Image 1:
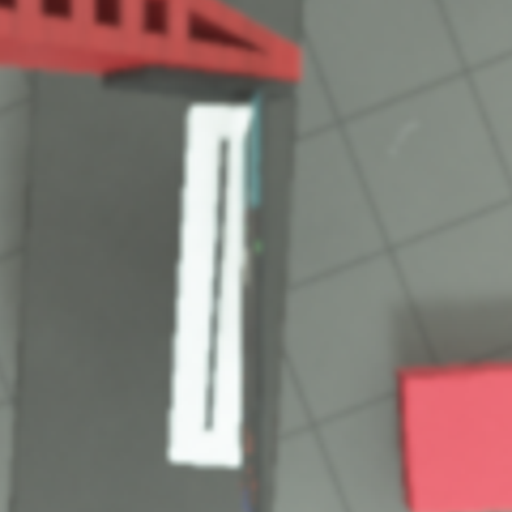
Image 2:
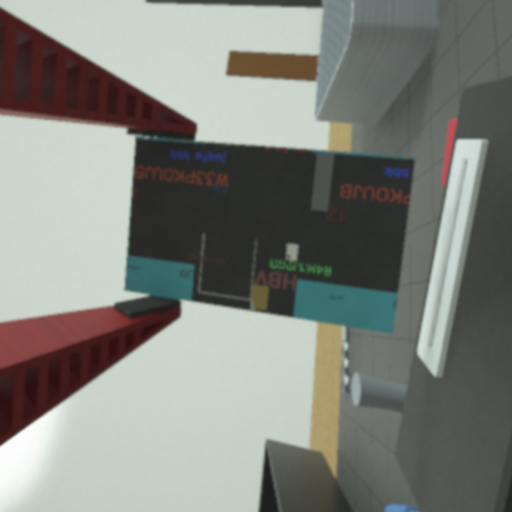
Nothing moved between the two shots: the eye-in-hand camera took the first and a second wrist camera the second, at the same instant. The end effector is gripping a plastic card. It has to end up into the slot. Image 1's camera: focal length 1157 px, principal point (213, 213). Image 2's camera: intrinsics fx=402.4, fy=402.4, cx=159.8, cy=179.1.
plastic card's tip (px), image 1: (242, 291)
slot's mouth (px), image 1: (216, 285)
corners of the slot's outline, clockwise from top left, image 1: (220, 141), (229, 141), (213, 429), (203, 429)
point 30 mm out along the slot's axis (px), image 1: (216, 301)
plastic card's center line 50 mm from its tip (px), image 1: (250, 314)
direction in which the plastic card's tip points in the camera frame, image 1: [0.00, 0.01, 1.00]
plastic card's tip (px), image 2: (403, 246)
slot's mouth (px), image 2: (446, 256)
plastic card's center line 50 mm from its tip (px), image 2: (235, 226)
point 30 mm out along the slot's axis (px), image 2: (334, 240)
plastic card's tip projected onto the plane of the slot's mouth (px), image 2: (439, 251)
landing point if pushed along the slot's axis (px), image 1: (241, 287)
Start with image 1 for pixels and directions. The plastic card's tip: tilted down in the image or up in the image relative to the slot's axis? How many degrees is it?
down, 2 deg
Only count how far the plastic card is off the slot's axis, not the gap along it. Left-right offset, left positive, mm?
-4.6 mm
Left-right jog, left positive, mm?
4.6 mm
